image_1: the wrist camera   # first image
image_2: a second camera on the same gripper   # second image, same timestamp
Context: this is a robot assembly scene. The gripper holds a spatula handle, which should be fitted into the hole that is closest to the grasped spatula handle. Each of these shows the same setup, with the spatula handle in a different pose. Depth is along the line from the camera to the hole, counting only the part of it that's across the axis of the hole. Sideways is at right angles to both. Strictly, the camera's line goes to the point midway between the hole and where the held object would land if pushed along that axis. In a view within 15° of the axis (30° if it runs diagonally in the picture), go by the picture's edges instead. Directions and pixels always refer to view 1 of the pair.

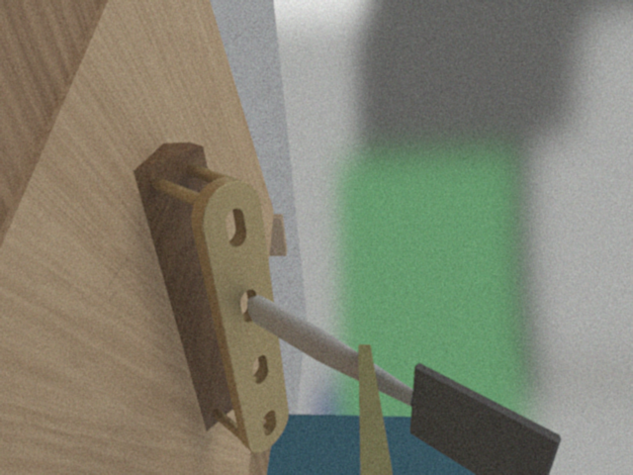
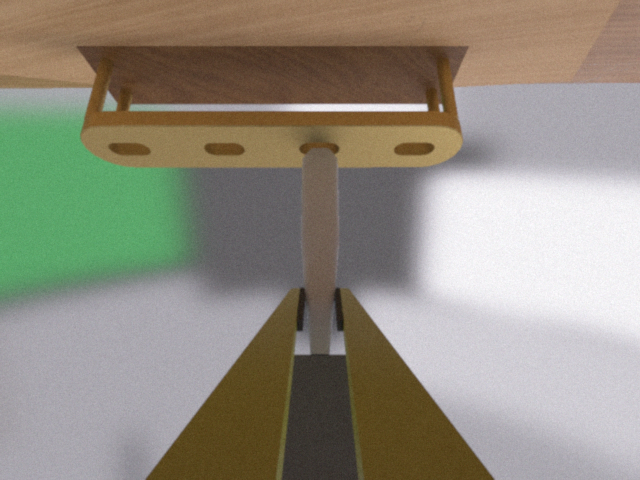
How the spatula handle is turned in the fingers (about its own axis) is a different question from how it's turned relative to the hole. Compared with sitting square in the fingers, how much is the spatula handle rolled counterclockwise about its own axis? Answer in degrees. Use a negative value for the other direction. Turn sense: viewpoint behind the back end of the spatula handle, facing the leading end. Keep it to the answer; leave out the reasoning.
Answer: 0
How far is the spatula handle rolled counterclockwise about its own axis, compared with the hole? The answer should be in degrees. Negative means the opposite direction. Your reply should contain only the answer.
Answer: 0
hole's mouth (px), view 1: (249, 306)
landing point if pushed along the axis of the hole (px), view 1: (250, 305)
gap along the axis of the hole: 0.6 mm

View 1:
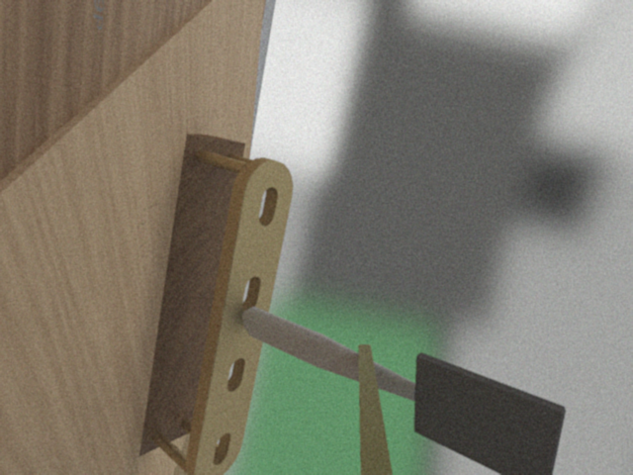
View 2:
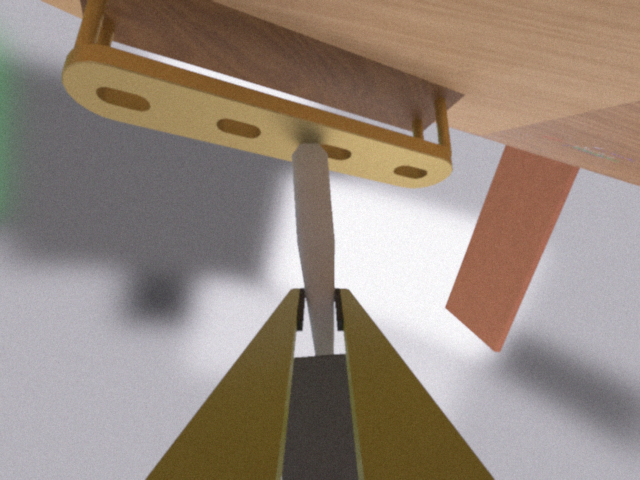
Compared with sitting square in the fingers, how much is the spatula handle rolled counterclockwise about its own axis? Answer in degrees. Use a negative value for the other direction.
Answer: -5
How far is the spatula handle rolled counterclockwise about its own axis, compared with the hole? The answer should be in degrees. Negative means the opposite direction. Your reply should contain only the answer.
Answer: 18
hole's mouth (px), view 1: (251, 294)
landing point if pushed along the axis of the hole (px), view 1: (245, 318)
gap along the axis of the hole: 0.5 mm
